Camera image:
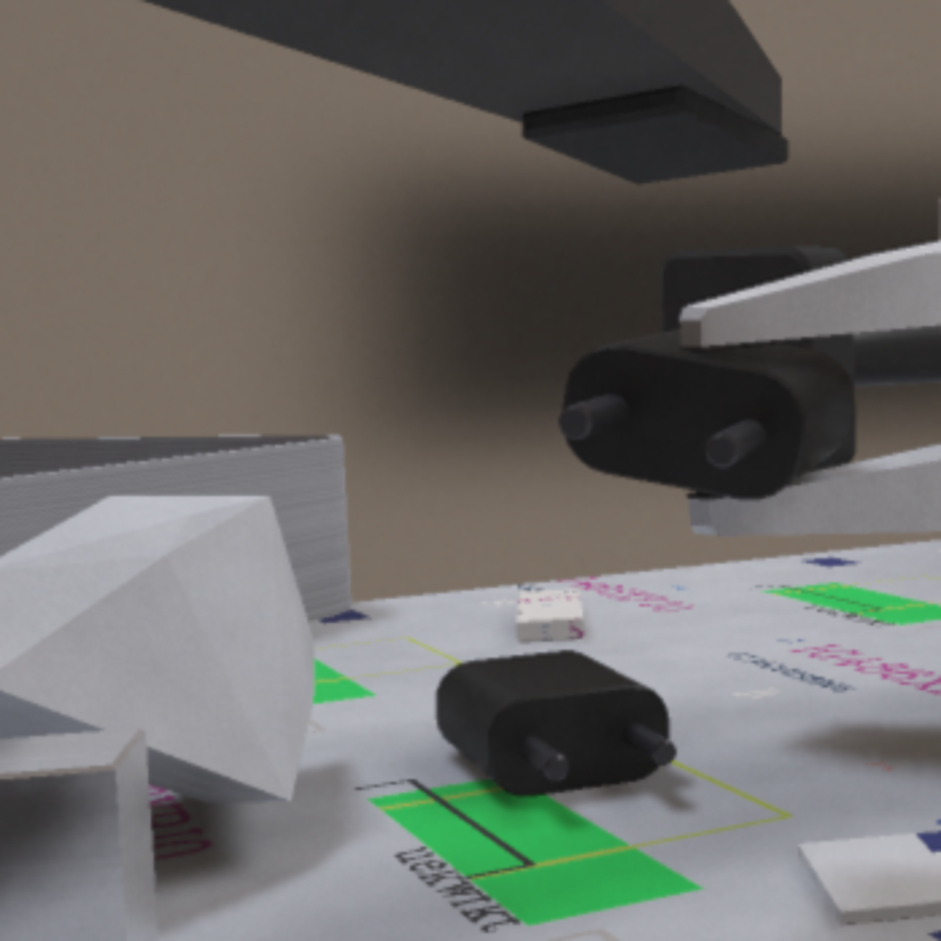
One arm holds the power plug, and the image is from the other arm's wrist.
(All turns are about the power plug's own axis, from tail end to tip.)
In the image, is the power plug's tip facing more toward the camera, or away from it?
Toward

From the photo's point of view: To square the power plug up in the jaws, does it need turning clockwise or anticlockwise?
Anticlockwise

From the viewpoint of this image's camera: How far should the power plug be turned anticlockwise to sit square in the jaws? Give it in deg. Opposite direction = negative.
12
